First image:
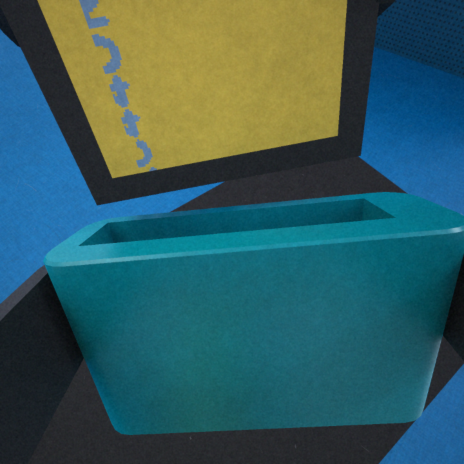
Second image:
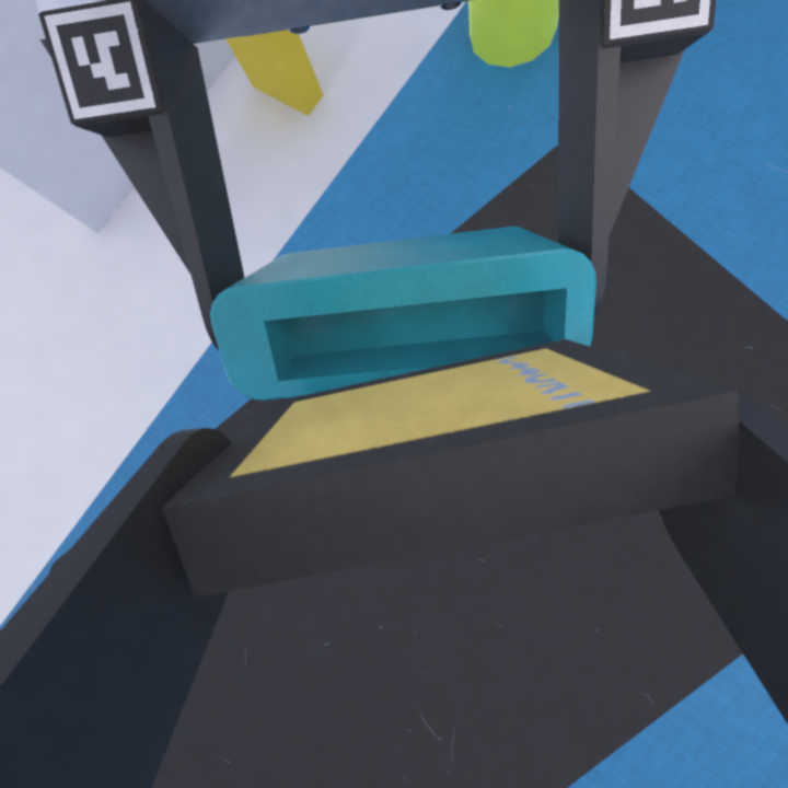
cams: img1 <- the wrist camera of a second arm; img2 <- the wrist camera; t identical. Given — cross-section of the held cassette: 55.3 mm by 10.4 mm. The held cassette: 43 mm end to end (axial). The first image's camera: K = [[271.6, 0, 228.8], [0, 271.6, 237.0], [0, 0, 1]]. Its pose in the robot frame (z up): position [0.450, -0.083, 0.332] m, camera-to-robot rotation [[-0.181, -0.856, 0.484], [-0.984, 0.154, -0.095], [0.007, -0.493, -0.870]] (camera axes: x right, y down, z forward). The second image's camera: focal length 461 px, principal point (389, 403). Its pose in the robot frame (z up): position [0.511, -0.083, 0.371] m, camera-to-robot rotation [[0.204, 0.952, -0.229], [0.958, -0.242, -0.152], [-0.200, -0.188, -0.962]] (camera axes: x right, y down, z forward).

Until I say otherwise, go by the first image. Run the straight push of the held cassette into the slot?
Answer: No. Swing the held cassette's back end 3 degrees right and 11 degrees away from the camera, pivoting on its leading end. Roll it 6 degrees clockwise, as seen from its back end. Move the held cassette 9.3 mm towards the camera. Then push it straight in.
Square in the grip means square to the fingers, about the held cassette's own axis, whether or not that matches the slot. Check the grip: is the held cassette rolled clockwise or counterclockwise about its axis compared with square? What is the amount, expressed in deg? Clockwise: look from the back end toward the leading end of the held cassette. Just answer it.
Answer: Counterclockwise, 6 degrees
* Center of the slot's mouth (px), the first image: (231, 220)
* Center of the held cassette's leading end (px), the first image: (226, 171)
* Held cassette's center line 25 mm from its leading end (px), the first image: (203, 32)
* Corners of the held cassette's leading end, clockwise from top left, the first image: (110, 185), (338, 142), (360, 155), (97, 205)
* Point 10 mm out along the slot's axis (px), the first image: (226, 170)
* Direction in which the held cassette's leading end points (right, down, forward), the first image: [0.15, 0.81, 0.56]
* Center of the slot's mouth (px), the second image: (414, 337)
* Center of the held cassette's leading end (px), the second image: (422, 397)
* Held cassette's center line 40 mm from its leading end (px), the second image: (445, 487)
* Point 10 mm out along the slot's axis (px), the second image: (415, 354)
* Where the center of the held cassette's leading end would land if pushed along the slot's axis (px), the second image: (420, 380)
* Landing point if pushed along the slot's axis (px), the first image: (230, 207)
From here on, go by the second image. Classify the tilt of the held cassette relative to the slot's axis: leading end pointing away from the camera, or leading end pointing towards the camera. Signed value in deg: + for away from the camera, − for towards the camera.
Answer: +12
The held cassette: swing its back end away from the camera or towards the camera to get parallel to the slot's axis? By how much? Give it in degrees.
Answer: Away, 12 degrees
